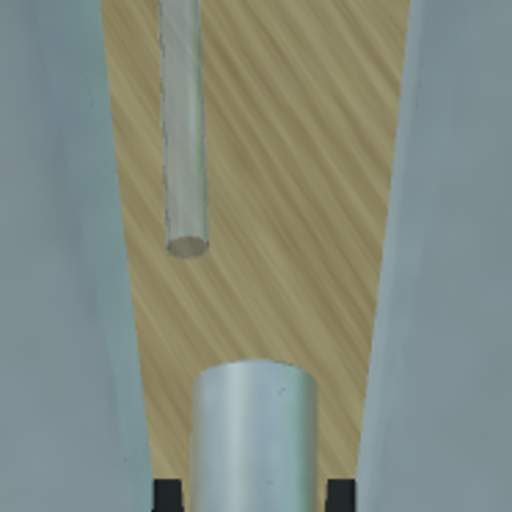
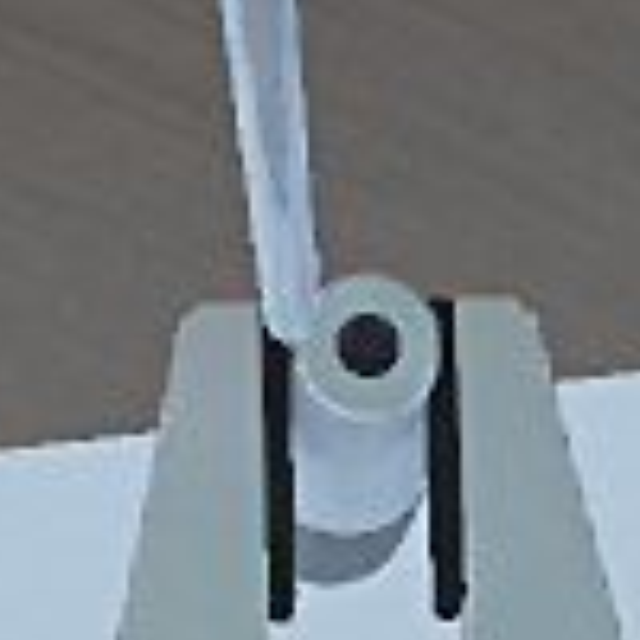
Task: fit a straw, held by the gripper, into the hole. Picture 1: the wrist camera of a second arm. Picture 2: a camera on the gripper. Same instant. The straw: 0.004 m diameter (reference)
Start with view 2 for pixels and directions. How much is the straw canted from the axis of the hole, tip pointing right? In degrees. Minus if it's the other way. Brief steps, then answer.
Tip at (292, 315)
50 mm back along its center line: (271, 125)
If it were straight, that would be at (309, 186)
The difference has a component of 37.2 px left
At about 16.63 px/mm, that's 37.2 / 16.63 = 2.2 mm
Its rear end leans asin(2.2 / 50) = 3° that way, so its tip points right
So: 3
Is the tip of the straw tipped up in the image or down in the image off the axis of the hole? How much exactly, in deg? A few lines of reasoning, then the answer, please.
Tip at (292, 315)
50 mm back along its center line: (271, 125)
If it were straight, that would be at (309, 186)
The difference has a component of 60.9 px up in the image
At about 16.45 px/mm, that's 60.9 / 16.45 = 3.7 mm
Its rear end leans asin(3.7 / 50) = 4° that way, so its tip points down in the image
So: down, 4°
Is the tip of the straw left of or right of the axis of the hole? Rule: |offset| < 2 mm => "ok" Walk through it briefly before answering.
Tip at (292, 315), hole at (368, 345)
Gap along the axis ≈ 13.0 mm
Pushed straight in, it lands at (288, 342)
Its miss has a component of 79.5 px left
Scale that way ≈ 13.22 px/mm
Offset = 79.5 / 13.22 = 6.0 mm
So: left
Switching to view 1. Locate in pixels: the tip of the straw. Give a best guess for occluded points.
(187, 247)
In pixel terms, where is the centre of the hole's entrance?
(254, 382)
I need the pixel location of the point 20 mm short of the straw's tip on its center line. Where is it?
(181, 58)
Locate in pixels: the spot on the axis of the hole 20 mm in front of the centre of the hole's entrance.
(254, 174)
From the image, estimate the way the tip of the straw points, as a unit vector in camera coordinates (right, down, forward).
[0.04, 0.96, -0.28]
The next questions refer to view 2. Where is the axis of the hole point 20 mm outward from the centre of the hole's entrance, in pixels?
(379, 303)
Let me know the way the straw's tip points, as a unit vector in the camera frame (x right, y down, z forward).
[0.05, 0.39, 0.92]
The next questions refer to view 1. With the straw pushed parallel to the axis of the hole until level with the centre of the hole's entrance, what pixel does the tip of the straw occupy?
(186, 384)
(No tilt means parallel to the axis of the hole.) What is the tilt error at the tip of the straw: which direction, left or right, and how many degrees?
Right, 2°
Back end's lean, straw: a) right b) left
b
